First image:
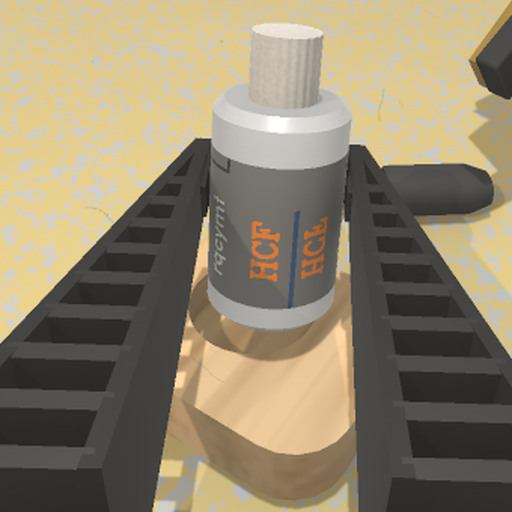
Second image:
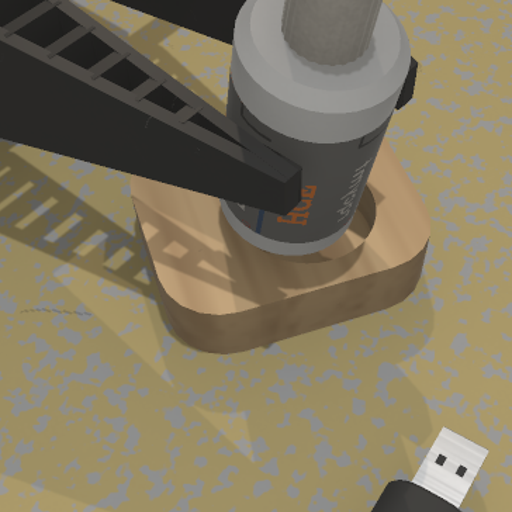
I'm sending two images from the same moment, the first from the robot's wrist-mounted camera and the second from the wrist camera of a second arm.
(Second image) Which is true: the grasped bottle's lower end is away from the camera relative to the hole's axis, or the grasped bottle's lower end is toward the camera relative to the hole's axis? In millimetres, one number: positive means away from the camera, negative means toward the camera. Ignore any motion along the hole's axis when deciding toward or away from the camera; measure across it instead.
-1

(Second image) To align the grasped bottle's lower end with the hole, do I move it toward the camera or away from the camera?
away

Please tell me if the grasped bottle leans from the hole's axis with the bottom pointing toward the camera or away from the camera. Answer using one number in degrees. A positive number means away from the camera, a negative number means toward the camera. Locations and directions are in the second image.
8

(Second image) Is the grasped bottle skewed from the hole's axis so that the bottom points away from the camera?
yes

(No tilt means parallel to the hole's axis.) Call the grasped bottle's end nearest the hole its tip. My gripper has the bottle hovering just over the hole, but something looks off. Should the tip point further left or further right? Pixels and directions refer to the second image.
Further right.

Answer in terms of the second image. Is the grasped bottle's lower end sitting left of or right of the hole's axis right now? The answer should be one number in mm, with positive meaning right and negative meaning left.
-4

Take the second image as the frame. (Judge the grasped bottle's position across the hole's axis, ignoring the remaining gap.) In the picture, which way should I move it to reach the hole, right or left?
right

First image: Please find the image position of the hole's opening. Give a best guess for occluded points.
(253, 302)

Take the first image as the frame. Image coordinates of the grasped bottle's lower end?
(270, 299)

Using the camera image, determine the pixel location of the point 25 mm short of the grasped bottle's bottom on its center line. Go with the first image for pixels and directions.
(277, 183)

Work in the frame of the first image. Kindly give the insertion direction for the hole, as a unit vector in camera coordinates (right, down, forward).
[-0.05, 0.85, 0.53]

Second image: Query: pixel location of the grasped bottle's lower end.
(286, 202)

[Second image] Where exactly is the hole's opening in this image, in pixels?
(306, 208)

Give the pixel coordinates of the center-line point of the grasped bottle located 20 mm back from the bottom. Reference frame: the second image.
(302, 131)

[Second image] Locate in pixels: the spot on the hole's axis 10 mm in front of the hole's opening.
(307, 169)

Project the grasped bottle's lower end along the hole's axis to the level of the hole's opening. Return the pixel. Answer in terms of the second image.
(286, 214)

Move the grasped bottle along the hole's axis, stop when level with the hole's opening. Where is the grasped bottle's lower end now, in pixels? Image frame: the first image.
(270, 311)

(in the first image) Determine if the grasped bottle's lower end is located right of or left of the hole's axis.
right

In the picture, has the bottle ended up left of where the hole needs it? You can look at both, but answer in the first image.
No
